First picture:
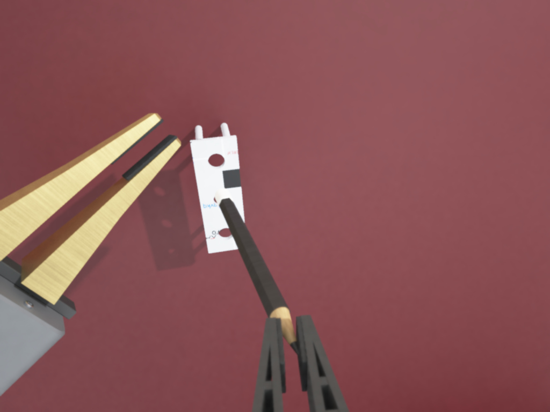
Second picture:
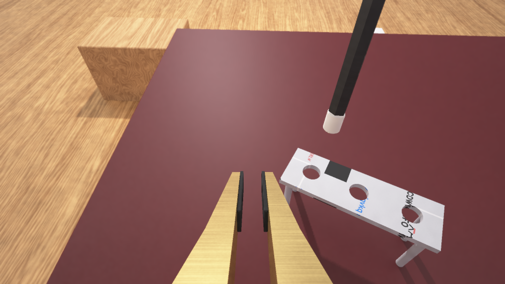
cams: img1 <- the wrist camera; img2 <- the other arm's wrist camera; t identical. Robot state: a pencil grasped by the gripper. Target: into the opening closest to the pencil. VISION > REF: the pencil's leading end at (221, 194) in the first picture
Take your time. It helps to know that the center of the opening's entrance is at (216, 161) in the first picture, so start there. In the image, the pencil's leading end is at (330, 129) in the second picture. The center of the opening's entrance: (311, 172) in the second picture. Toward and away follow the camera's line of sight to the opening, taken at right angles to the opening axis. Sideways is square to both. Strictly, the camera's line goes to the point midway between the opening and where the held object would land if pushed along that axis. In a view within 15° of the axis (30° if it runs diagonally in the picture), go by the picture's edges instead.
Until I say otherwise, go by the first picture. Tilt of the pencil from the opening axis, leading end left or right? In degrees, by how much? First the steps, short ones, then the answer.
Leading end at (221, 194)
50 mm back along its center line: (244, 241)
If it were straight, that would be at (229, 243)
The difference has a component of 15.1 px right
At about 2.08 px/mm, that's 15.1 / 2.08 = 7.3 mm
Its back end leans asin(7.3 / 50) = 8° that way, so its leading end points left
So: Left, 8°
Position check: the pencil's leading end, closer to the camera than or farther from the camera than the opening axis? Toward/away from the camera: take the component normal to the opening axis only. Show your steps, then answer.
The first picture: leading end at (221, 194), opening at (216, 161)
The second picture: leading end at (330, 129), opening at (311, 172)
Let g be the gap along the axis, d the offset away from the first picture's camera, and s the offset to the right in the first picture
s ≈ 0.1 mm
In the first picture it looks 19.7 mm out along the axis: 0.4 g + 0.91 d = 19.7
In the second picture it looks 24.5 mm out along the axis: 0.61 g - 0.1 d + 0.78 s = 24.5
Solving: g = 40.7 mm, d = 3.8 mm
So: Farther
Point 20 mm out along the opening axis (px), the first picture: (218, 174)
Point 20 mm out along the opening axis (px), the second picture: (317, 152)
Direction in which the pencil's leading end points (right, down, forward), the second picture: [-0.08, 0.76, 0.65]
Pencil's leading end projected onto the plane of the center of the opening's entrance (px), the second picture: (317, 174)
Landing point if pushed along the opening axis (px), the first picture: (217, 166)
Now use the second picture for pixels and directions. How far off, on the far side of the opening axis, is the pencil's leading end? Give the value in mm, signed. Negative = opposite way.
-0.3
